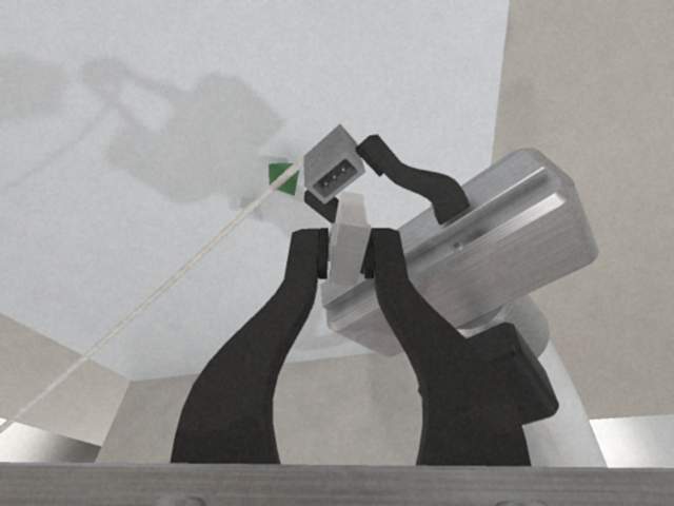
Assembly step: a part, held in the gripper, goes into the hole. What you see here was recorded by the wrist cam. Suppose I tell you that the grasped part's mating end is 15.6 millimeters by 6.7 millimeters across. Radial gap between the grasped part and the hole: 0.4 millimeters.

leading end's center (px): (347, 216)
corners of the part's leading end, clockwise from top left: (341, 190), (364, 194), (353, 240), (332, 237)
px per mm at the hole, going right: 2.8
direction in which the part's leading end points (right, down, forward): [0.02, -0.55, 0.84]
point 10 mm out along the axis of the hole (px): (337, 194)
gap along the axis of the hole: 24.7 mm
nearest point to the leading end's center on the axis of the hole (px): (341, 222)
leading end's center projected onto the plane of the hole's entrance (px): (339, 174)
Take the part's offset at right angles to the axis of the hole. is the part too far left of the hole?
no
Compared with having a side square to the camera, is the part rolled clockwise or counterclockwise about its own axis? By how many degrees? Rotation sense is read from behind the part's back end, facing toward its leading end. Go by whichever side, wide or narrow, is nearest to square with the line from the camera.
clockwise, 12°
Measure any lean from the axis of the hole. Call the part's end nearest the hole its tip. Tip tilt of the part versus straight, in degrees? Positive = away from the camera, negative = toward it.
+12°
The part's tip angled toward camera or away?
away
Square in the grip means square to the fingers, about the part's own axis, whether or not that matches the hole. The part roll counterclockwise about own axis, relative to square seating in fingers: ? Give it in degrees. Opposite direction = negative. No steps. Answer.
-11
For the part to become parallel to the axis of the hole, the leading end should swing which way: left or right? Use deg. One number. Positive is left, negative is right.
4
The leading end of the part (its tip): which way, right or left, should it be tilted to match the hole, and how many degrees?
Left, 4°
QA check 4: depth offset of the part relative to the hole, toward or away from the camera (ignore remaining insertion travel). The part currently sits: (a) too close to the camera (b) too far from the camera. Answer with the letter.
a
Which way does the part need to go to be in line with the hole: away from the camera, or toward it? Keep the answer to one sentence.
It needs to go away from the camera.
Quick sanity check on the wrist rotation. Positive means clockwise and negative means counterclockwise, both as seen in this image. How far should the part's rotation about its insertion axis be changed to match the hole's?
39°
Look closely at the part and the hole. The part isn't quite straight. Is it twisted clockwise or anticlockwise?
anticlockwise
